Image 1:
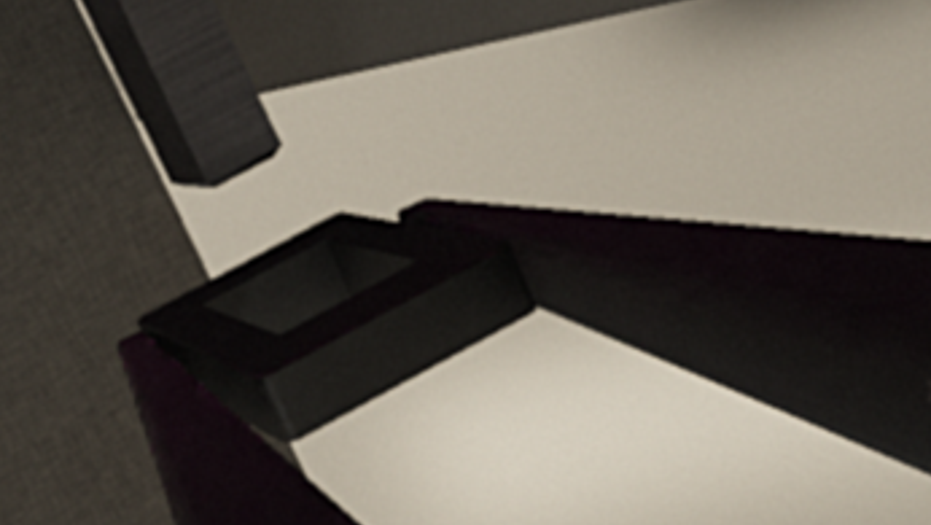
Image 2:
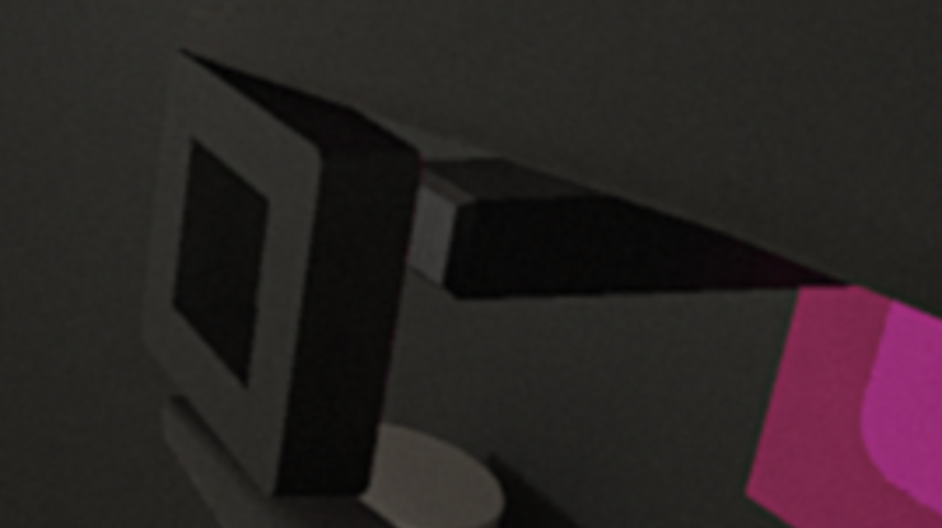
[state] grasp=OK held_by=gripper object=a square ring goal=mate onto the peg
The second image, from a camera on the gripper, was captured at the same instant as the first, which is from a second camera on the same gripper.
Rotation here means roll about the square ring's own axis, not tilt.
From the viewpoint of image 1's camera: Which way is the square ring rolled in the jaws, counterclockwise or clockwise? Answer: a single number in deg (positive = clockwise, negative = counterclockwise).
-8
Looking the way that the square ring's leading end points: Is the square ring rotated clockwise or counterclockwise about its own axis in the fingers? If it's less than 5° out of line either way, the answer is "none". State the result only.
clockwise
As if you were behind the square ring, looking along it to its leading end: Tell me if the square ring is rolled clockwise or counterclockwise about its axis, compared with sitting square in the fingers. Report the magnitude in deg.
clockwise, 8°
